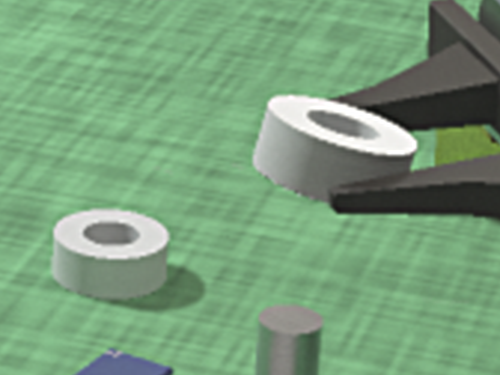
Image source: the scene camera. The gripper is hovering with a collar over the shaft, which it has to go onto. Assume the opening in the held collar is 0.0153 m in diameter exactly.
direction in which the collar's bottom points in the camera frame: [-0.28, 0.90, 0.34]

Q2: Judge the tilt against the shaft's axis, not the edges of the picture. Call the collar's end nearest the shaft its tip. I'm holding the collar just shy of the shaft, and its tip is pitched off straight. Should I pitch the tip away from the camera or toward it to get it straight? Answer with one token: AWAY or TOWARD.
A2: AWAY

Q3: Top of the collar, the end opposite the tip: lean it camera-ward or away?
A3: Camera-ward

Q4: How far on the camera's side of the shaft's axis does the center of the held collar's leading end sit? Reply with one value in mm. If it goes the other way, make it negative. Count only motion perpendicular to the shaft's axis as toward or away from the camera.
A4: -10.2
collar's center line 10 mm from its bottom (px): (340, 134)

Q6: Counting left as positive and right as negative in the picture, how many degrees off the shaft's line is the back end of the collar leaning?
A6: -11.3°

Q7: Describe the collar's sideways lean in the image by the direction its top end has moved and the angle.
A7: Right, 11.3°
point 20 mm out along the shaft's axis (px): (298, 227)
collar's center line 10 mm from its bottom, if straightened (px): (330, 134)

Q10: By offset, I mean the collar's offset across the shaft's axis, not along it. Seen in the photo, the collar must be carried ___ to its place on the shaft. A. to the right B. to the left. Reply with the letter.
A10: B

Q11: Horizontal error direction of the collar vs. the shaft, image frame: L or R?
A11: R
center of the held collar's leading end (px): (326, 181)
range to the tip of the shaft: 56.2 cm
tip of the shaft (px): (291, 319)
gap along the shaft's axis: 25.8 mm
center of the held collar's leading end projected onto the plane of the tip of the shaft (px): (315, 298)
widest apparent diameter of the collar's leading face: 153 px
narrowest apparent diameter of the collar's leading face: 41 px
